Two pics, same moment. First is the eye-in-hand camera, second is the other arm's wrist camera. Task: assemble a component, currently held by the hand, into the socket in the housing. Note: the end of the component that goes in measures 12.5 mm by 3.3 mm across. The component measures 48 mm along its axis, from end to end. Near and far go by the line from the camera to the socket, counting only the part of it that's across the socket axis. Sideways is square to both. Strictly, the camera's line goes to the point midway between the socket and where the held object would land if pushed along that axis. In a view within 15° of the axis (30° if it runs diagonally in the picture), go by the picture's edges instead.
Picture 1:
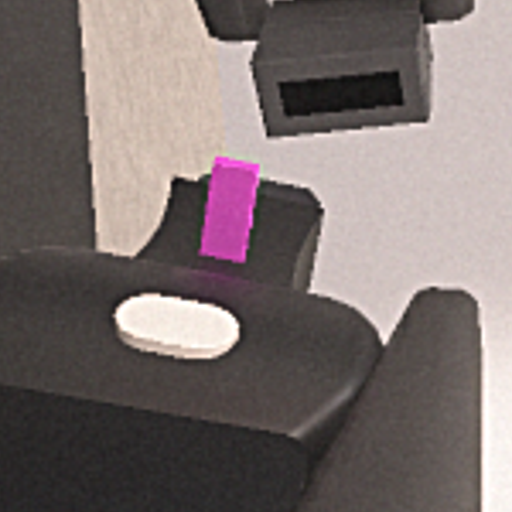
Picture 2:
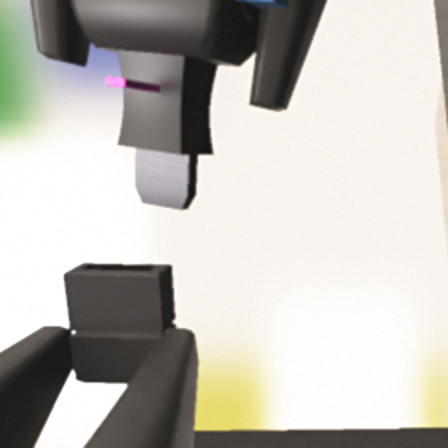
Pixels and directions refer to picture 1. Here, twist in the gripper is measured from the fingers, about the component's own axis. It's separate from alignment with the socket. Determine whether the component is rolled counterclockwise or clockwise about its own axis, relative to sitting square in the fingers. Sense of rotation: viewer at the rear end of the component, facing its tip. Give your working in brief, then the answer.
Across its tip, its midline runs from (219, 179) to (308, 198)
Square in the fingers, that would run from (220, 189) to (308, 188)
So it's rolled about 16° clockwise
Final answer: clockwise

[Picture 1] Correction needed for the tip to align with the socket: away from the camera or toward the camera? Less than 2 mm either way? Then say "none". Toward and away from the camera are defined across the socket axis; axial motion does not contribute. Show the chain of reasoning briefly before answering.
Picture 1: tip at (264, 189), socket at (341, 93)
Picture 2: tip at (164, 206), socket at (119, 267)
Let g be the gap along the axis, d the offset away from picture 1's camera, and s the offset to the right in picture 1
s ≈ -5.7 mm
In picture 1 it looks 11.9 mm out along the axis: 0.38 g + 0.92 d + 0.04 s = 11.9
In picture 2 it looks 11.8 mm out along the axis: 0.97 g + 0.16 d + 0.15 s = 11.8
Solving: g = 11.7 mm, d = 8.4 mm
Final answer: toward

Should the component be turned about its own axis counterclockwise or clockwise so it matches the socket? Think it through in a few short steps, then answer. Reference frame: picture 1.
Across its tip, its midline runs from (219, 179) to (308, 198)
Matched to the socket, that would run from (220, 192) to (308, 185)
So it's rolled about 20° clockwise
Final answer: counterclockwise

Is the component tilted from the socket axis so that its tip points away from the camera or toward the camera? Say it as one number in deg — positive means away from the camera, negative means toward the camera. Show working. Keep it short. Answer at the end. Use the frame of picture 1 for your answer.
If it were straight, the component would be seen about 27° from end-on
It's seen about 31° from end-on
Its rear end leans 31 - 27 = 4° away from the camera, so its tip points toward the camera
Final answer: -4

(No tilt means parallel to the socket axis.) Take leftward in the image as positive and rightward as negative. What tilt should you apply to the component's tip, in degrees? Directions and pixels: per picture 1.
4°

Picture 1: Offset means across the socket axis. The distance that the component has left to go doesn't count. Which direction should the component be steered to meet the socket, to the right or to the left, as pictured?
It should be steered to the right.

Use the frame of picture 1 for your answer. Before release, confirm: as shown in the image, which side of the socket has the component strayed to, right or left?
Left
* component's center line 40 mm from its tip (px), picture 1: (165, 414)
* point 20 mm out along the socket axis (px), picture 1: (328, 167)
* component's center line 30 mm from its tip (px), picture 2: (169, 47)
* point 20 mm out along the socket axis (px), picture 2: (109, 165)
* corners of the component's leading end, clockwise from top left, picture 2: (141, 203), (149, 202), (188, 209), (181, 210)
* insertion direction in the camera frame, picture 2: [-0.03, 0.95, 0.31]
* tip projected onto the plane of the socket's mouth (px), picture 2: (168, 262)
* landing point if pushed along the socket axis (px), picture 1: (276, 145)

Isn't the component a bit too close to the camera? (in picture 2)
No

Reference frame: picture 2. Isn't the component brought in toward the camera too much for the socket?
No
